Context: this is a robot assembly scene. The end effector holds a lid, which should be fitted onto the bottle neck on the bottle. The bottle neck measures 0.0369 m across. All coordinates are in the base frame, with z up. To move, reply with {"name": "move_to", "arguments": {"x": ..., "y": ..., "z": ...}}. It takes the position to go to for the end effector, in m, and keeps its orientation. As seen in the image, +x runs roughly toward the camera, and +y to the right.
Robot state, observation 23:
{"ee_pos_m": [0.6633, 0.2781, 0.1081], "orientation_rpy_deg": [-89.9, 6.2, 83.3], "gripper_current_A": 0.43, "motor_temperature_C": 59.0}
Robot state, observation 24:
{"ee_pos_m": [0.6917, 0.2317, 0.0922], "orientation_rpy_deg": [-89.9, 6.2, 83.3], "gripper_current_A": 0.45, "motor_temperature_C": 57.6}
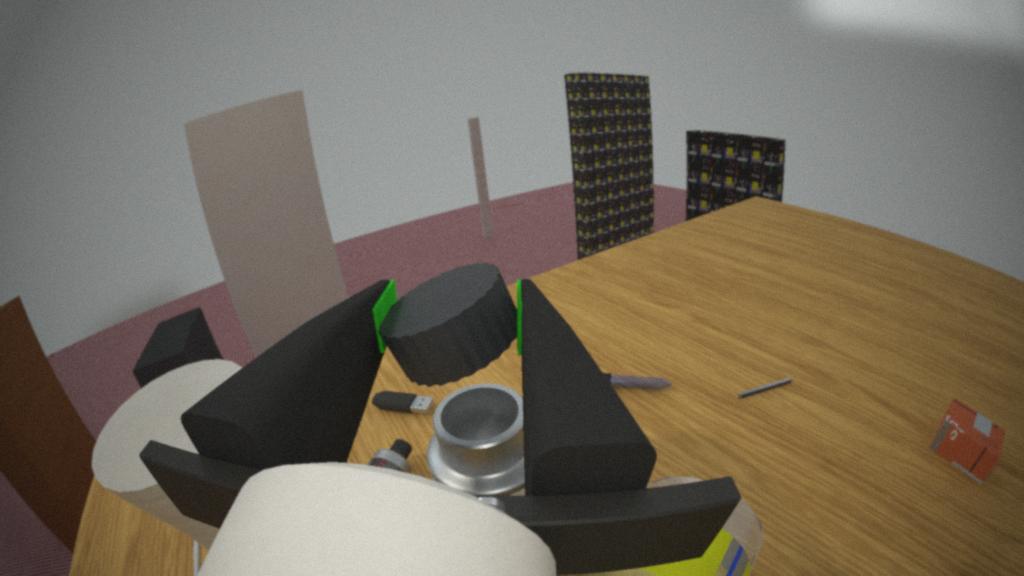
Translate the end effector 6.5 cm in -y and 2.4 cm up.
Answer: {"name": "move_to", "arguments": {"x": 0.6917, "y": 0.1667, "z": 0.1162}}

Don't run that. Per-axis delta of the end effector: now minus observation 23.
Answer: [0.0284, -0.0464, -0.0159]

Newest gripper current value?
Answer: 0.45 A

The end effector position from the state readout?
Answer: [0.6917, 0.2317, 0.0922]

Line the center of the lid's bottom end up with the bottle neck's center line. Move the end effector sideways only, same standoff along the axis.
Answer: {"name": "move_to", "arguments": {"x": 0.6918, "y": 0.2328, "z": 0.0922}}
